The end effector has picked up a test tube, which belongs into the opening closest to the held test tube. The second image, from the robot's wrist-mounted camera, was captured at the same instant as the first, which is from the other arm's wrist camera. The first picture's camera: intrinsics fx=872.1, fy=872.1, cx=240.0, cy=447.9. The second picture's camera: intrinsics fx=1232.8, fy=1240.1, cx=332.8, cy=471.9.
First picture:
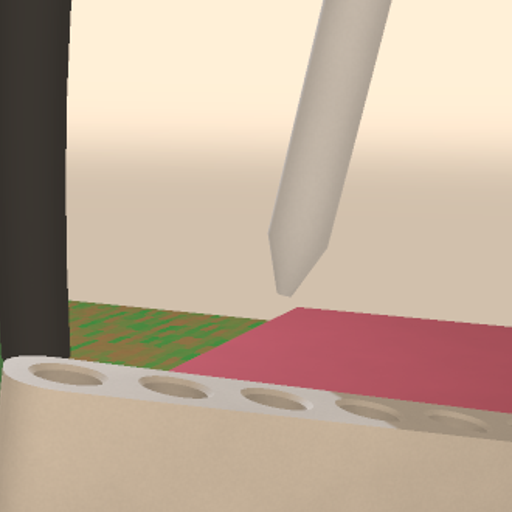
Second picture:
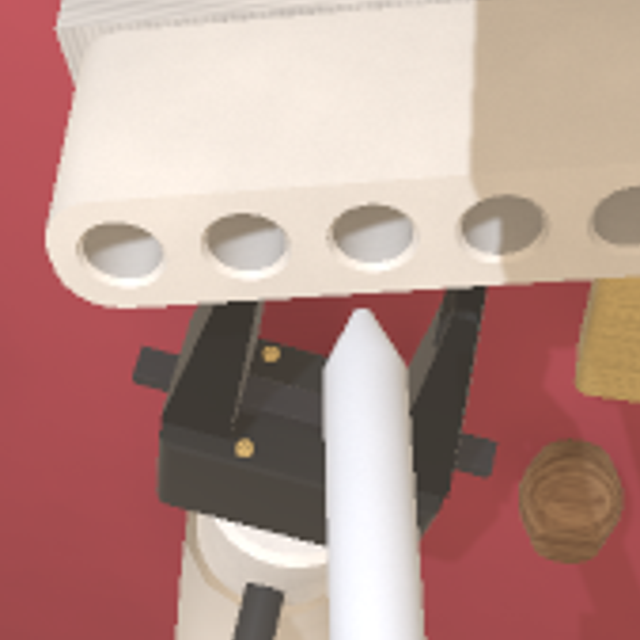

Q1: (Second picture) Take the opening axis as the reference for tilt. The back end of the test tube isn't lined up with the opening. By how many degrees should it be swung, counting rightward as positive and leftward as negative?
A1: -2.4°

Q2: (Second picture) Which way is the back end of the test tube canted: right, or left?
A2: It's canted right.

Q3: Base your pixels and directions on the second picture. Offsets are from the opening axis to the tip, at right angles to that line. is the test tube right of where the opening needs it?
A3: no

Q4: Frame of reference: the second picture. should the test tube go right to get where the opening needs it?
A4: yes

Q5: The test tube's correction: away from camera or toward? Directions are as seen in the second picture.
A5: Away from the camera.

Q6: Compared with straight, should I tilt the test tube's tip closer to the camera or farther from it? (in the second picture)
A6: Farther from the camera.
